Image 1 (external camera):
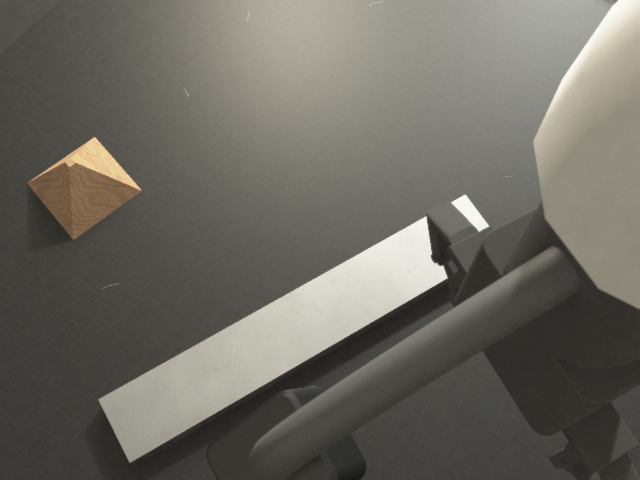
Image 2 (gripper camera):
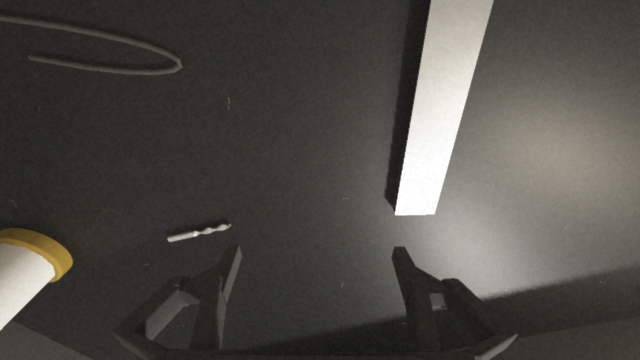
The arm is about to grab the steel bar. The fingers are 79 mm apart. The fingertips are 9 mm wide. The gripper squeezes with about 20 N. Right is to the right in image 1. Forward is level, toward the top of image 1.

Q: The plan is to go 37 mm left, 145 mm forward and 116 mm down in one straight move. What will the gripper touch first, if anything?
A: Nothing
